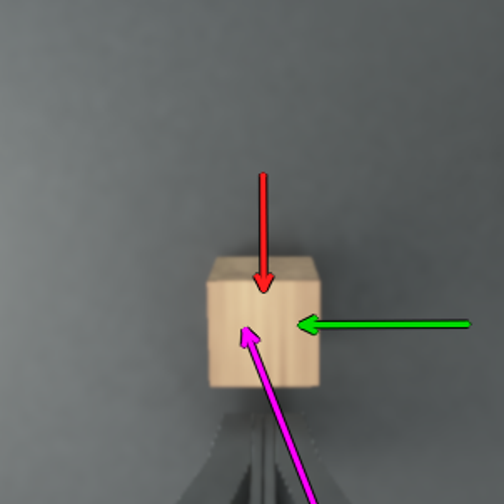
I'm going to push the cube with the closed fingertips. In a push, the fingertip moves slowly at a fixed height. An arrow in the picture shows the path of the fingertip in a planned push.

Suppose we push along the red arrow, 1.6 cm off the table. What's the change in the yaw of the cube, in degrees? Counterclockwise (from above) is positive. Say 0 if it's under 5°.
0
